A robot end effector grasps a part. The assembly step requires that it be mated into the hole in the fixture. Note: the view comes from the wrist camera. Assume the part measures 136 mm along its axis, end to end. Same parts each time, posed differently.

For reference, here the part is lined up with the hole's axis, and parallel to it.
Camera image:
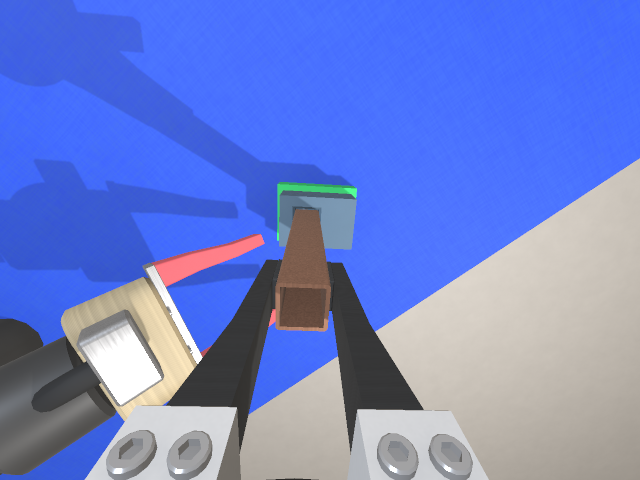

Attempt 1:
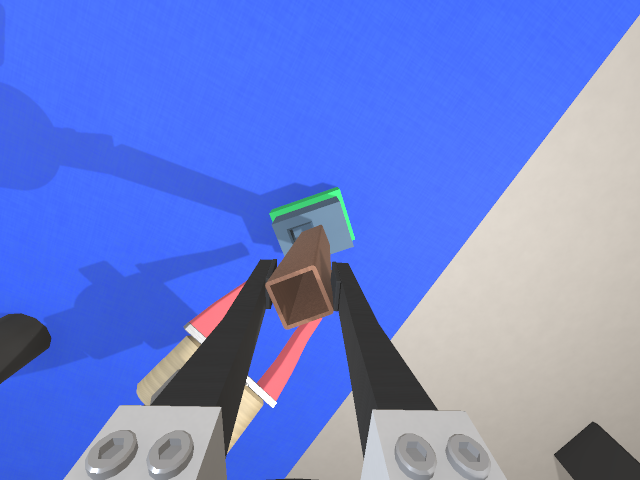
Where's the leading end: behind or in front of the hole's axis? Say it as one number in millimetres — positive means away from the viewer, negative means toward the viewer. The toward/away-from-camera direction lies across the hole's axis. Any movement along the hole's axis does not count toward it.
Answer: -2.6

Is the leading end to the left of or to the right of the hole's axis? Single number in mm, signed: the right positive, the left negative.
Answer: 10.6
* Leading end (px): (315, 238)
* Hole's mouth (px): (303, 237)
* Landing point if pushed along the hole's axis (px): (315, 234)

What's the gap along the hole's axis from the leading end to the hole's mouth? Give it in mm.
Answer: Unclear at this size: probably 2 to 27 mm. A closer look would settle it.

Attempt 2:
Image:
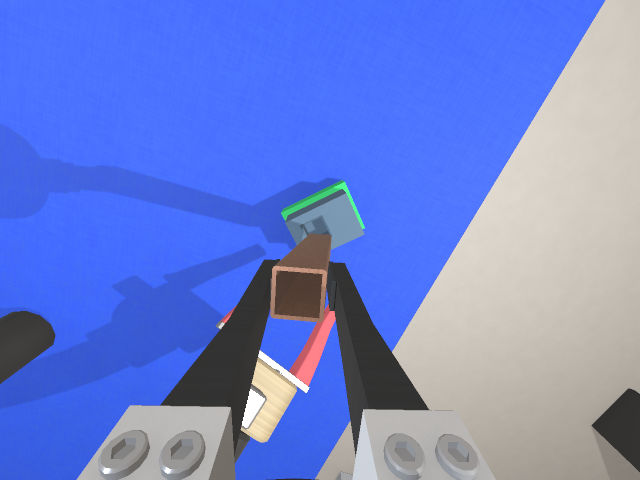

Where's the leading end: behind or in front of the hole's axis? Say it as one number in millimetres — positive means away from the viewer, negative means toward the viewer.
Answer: 4.9

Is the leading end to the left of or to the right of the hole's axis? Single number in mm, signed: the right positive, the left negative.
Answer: 1.8
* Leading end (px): (319, 245)
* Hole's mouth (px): (316, 231)
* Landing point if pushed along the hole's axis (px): (318, 235)

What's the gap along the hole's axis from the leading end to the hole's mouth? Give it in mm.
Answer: Unclear at this size: probably 18 to 45 mm. A closer look would settle it.

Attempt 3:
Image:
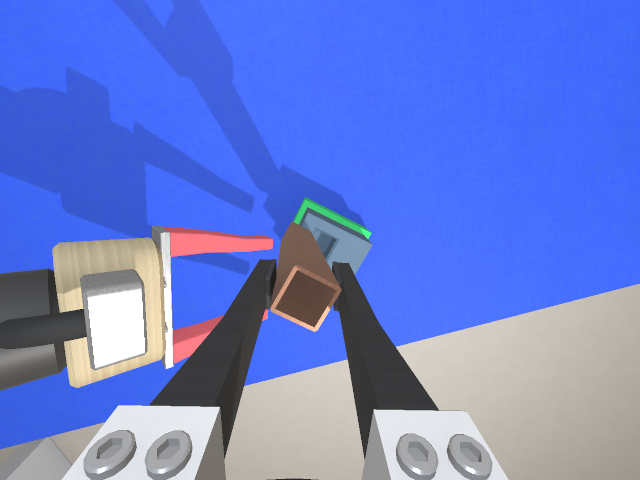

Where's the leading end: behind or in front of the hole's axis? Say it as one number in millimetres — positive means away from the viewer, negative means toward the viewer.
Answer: -10.3

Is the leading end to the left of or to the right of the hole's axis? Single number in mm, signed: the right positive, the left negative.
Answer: -21.3
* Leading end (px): (296, 236)
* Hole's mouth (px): (321, 245)
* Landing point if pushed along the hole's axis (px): (296, 235)

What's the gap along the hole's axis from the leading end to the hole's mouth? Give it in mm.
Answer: Unclear at this size: probably 0 to 16 mm. A closer look would settle it.

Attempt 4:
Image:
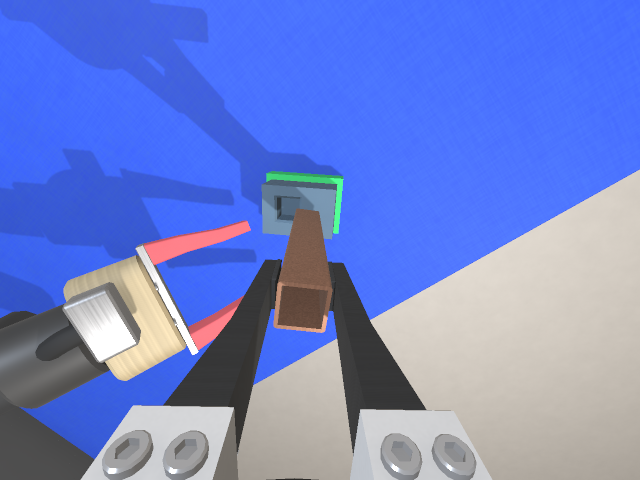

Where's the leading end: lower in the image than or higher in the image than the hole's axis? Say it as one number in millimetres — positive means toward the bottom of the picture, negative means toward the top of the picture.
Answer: 6.9

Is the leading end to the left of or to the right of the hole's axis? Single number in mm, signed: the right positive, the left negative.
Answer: 18.2
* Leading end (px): (306, 221)
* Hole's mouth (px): (287, 209)
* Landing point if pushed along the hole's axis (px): (308, 217)

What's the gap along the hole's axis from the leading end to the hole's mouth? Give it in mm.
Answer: Unclear at this size: probably 0 to 24 mm. A closer look would settle it.

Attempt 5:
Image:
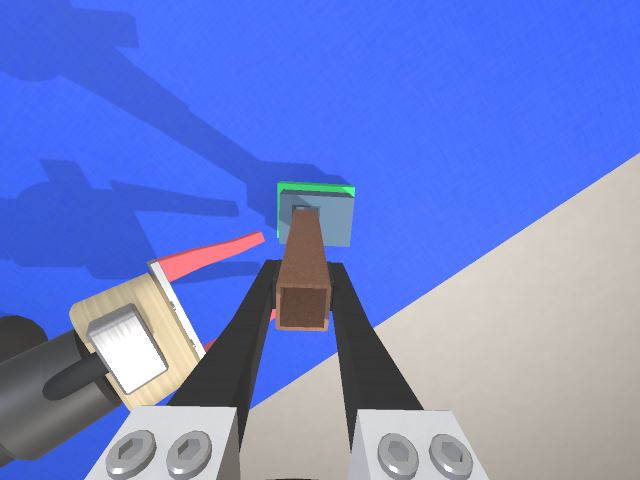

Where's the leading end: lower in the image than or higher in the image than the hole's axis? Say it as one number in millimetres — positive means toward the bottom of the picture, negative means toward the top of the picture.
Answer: 0.1

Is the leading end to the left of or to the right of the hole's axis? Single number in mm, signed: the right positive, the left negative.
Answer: 0.0
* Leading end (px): (305, 221)
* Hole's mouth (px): (305, 219)
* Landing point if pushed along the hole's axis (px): (305, 219)

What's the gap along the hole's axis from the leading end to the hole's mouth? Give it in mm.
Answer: Unclear from nearly end-on: probably 0 to 21 mm. A look from the side would help.

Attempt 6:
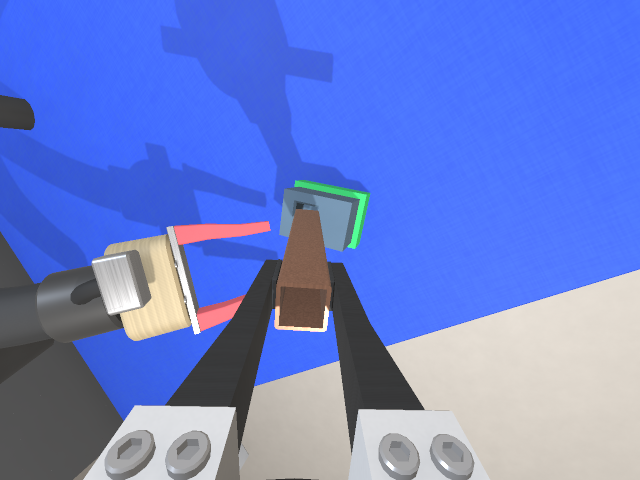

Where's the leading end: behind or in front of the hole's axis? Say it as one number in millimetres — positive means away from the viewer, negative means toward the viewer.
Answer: -7.2

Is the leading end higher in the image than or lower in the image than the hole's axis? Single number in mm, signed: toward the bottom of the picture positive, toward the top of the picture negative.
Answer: 4.9
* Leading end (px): (306, 221)
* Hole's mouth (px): (304, 216)
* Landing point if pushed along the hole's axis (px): (313, 218)
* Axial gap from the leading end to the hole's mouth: 15.5 mm

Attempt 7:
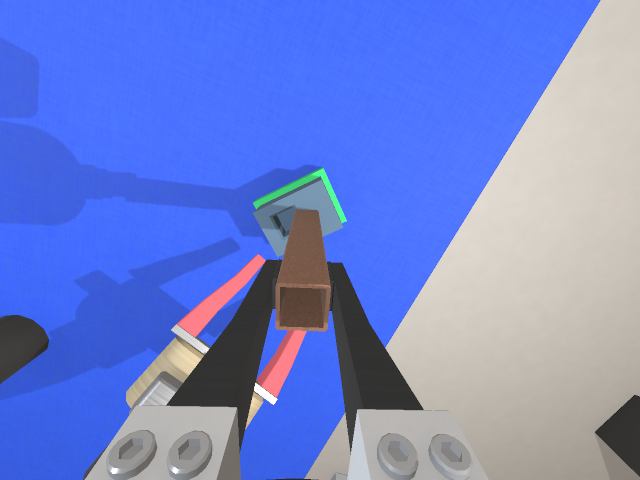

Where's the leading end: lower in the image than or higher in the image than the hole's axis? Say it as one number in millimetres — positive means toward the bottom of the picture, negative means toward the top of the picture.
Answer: -1.8

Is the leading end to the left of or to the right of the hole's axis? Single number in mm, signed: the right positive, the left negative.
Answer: 15.8
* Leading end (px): (306, 221)
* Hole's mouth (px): (288, 223)
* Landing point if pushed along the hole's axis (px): (306, 220)

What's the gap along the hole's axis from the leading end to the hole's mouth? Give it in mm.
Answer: Unclear at this size: probably 0 to 15 mm. A closer look would settle it.
